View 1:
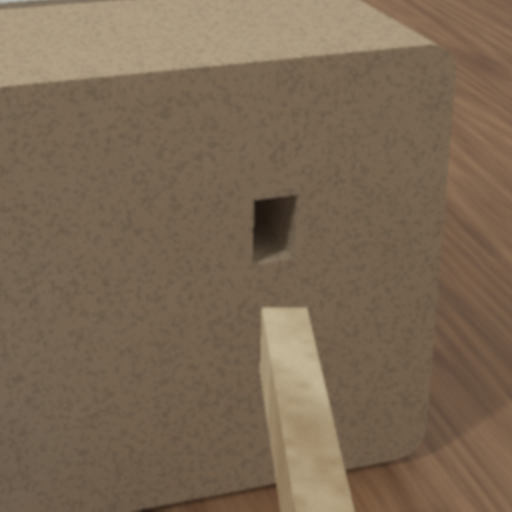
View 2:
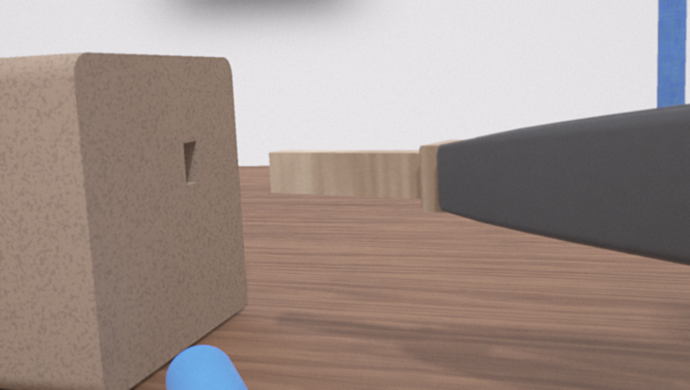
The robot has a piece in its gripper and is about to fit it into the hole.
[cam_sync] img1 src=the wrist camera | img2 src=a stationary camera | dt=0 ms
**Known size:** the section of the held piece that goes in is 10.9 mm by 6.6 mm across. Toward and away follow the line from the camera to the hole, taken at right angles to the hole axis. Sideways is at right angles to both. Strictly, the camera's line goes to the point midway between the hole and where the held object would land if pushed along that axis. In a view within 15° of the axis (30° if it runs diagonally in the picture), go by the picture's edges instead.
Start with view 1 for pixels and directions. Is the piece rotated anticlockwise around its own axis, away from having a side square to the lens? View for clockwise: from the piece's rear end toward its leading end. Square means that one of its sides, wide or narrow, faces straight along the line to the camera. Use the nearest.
No
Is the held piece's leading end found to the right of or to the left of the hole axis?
Left
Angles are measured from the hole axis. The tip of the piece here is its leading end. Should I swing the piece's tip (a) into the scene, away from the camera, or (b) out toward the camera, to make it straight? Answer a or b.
b
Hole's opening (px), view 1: (274, 229)
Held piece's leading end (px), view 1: (283, 340)
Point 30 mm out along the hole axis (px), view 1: (350, 315)
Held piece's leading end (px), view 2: (277, 171)
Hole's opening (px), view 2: (191, 162)
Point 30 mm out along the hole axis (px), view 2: (286, 161)
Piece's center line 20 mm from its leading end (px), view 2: (338, 172)
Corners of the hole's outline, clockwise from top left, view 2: (183, 143), (196, 140), (199, 181), (186, 185)
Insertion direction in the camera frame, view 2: [-0.96, 0.00, 0.29]
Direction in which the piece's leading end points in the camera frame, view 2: [-0.83, -0.03, 0.55]
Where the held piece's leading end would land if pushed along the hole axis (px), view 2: (172, 172)
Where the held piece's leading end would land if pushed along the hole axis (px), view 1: (211, 245)
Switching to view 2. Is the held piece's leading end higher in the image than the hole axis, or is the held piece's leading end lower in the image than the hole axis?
Lower
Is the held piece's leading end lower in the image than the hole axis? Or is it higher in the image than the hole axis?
Lower
